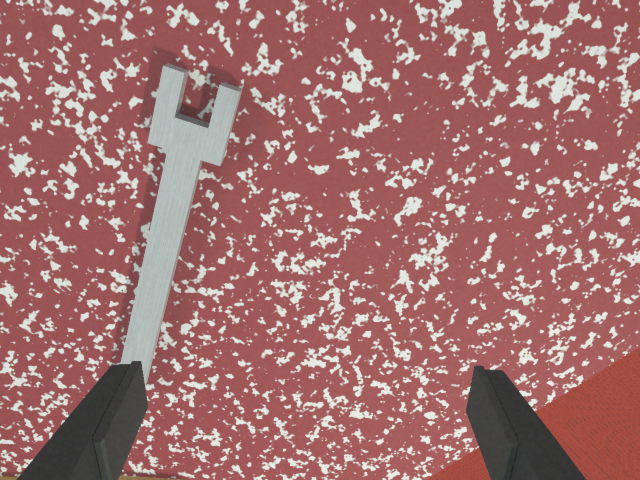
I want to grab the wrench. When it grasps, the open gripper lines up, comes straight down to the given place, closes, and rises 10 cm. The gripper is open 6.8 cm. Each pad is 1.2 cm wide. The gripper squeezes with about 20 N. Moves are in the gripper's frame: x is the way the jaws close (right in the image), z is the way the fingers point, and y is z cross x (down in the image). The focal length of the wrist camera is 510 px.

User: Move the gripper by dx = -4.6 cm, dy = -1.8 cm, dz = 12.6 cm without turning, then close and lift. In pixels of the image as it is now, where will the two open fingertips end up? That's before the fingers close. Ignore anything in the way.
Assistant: [120, 144] and [284, 147]

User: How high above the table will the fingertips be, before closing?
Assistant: 1.8 cm

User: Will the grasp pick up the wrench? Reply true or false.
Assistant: false

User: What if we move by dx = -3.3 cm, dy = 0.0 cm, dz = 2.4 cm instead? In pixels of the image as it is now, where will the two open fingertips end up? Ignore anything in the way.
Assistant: [40, 316] and [311, 320]

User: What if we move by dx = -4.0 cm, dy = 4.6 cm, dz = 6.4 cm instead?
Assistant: [102, 361] and [292, 364]
